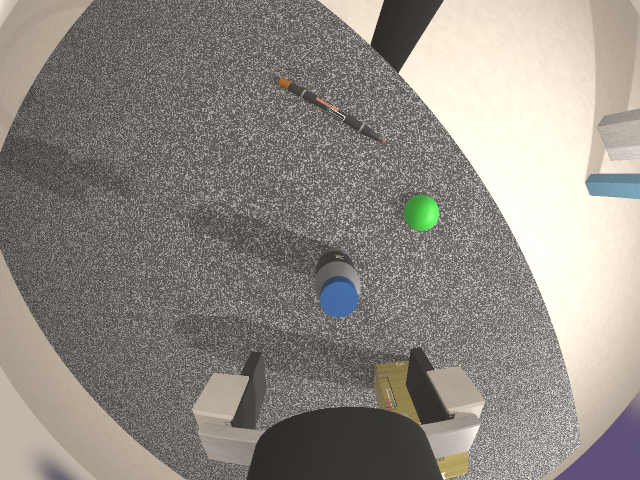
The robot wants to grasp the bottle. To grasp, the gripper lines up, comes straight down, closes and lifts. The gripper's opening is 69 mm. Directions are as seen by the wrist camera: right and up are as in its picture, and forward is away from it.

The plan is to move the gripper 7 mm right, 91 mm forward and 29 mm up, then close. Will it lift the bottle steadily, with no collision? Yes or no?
Yes

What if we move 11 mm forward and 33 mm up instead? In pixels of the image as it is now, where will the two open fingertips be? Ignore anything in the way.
(266, 299) and (405, 296)

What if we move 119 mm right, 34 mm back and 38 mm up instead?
(542, 299) and (617, 283)
